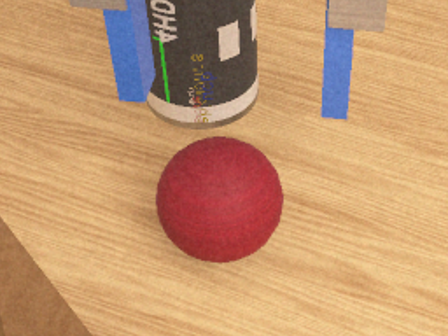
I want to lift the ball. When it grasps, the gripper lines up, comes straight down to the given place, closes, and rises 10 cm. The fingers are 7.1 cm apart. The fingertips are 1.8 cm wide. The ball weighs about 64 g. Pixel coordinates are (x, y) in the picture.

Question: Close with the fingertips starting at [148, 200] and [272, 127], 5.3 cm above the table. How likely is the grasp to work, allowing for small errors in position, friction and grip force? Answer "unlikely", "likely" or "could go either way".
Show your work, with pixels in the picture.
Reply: Way in: clear.
The fingers overlap it by 0.6 cm from their tips.
They meet a corner or a slope.
That's too steep for friction to hold.
Answer: unlikely
